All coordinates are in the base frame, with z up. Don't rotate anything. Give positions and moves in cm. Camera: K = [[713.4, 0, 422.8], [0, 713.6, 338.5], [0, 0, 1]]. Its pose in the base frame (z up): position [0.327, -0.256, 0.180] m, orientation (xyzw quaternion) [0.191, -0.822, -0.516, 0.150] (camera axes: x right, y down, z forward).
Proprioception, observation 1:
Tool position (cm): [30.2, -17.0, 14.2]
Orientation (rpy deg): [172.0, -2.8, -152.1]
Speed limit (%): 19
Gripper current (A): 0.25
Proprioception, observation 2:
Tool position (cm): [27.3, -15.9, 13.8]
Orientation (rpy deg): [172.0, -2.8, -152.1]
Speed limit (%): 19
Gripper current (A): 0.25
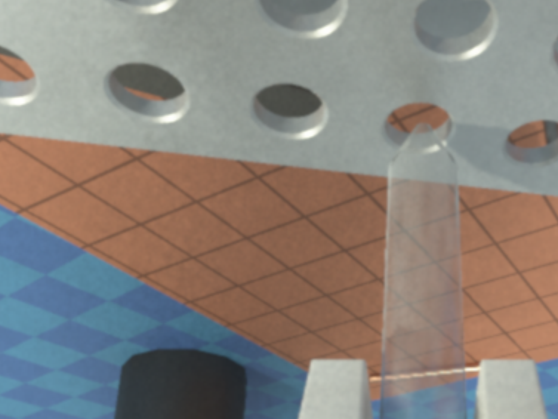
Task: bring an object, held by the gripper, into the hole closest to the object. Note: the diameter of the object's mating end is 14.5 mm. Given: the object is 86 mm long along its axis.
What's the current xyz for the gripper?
[27.3, -15.9, 13.8]
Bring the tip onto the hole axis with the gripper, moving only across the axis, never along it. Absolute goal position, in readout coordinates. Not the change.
[27.3, -15.6, 13.8]
